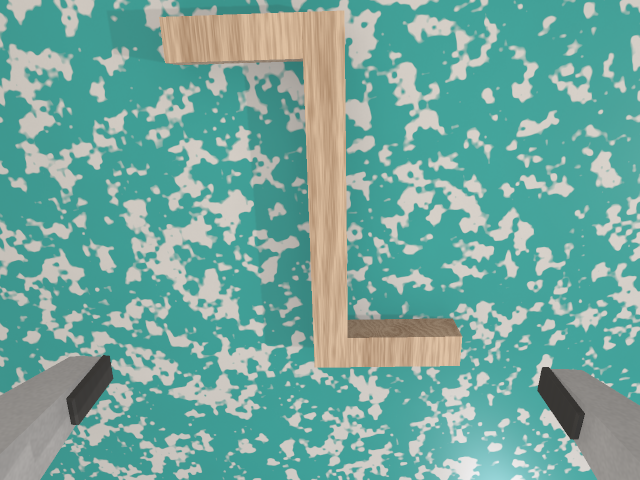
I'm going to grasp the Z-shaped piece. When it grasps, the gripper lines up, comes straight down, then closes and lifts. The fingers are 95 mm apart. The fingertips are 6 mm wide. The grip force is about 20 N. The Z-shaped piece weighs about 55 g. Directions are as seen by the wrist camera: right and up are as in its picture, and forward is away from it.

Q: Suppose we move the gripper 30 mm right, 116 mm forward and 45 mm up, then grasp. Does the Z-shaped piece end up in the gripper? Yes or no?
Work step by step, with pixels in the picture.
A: Open fingertips: (284, 205) and (482, 209)
Their height above the table: 7 mm
Way in: clear.
The fingers overlap it by 12 mm from their tips.
Width at the pads: 17 mm
Once gripped, the pads press on it head-on.
Weight: about 55 g
Center of mass: (327, 207), 0 mm horizontally from the middle of where it's gripped
The pads can hold that.
Answer: Yes

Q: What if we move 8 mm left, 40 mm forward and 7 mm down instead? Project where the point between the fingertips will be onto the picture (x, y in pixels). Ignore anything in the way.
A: (297, 355)

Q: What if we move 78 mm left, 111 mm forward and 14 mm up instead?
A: (155, 272)

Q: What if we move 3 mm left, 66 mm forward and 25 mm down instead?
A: (313, 386)

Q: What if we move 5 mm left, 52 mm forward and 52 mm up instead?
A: (309, 173)

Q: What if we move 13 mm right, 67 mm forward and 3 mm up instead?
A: (356, 312)

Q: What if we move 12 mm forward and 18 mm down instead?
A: (323, 429)

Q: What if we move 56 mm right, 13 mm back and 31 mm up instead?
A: (616, 233)

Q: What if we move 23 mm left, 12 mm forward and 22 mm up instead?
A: (231, 271)
